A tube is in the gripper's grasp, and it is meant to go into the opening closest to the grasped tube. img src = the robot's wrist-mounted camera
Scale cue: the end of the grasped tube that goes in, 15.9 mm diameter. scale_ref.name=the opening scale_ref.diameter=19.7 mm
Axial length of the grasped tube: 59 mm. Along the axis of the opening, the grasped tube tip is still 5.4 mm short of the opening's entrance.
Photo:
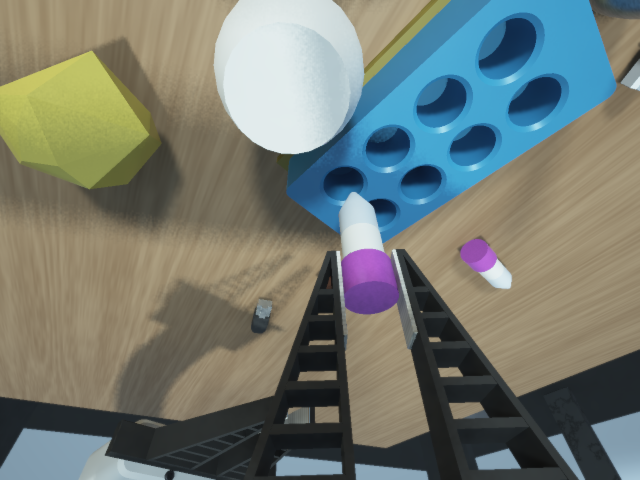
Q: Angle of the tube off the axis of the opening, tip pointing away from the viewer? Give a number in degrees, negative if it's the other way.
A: 0

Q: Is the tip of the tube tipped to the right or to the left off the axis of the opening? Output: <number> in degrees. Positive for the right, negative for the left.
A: 0

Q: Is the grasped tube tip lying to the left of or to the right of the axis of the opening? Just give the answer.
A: Right

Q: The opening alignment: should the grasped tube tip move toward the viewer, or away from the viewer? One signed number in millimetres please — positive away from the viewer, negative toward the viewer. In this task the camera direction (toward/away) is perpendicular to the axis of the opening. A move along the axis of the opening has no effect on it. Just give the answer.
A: -2.0

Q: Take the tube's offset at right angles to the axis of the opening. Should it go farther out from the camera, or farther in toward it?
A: Farther in toward the camera, 2.0 mm.

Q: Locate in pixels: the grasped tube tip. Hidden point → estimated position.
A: (353, 195)

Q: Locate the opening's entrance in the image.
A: (343, 186)

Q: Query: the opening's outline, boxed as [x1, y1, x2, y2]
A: [323, 169, 364, 202]

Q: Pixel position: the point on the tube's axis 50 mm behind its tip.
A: (367, 278)

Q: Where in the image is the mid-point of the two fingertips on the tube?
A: (364, 259)

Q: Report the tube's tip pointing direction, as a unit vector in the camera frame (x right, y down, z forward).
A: [-0.02, -0.70, 0.72]

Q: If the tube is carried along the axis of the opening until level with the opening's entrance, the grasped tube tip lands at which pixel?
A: (352, 188)

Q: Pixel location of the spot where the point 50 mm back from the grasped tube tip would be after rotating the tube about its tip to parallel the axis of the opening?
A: (366, 278)

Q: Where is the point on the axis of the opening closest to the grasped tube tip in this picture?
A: (344, 193)
